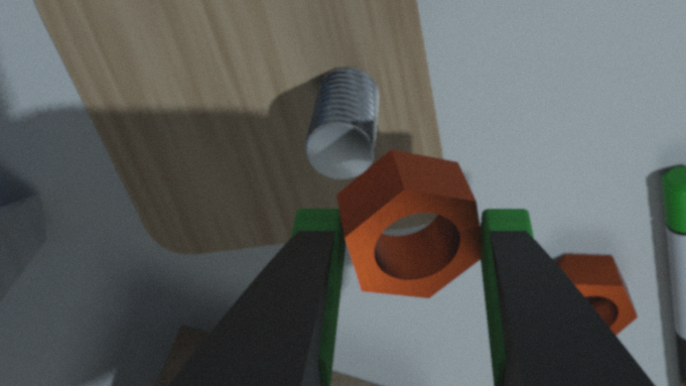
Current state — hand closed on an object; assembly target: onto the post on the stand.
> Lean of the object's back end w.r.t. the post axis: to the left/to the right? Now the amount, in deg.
right, 12°
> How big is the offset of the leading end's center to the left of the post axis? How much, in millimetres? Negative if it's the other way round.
-11
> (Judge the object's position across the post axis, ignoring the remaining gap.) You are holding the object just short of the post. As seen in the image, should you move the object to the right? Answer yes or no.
No
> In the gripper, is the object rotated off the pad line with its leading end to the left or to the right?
left
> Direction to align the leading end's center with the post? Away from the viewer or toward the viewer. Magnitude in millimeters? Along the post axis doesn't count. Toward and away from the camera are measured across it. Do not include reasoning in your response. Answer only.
toward, 1 mm
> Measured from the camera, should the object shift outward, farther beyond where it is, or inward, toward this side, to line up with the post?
Inward
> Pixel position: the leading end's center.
(403, 204)
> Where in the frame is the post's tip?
(339, 153)
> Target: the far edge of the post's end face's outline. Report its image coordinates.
(337, 180)
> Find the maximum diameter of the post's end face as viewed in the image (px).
68 px
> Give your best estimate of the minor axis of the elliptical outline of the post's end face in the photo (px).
56 px
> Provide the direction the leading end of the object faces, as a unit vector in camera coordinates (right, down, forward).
[-0.22, -0.54, 0.81]
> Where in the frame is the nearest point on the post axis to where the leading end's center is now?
(333, 193)
